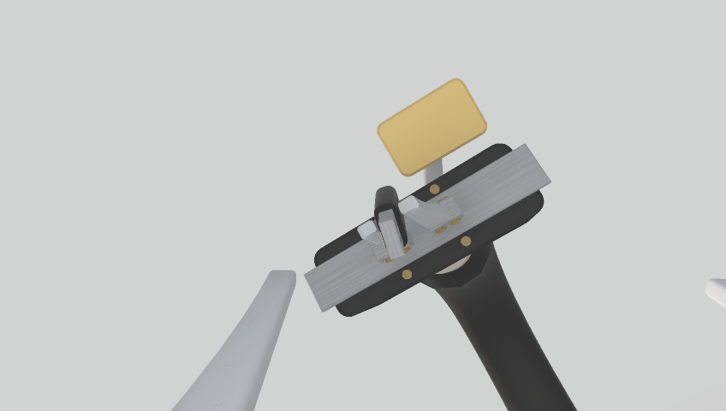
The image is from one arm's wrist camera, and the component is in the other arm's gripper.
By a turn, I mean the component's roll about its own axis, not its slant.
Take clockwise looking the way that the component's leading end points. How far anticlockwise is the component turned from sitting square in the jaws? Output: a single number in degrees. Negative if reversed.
14
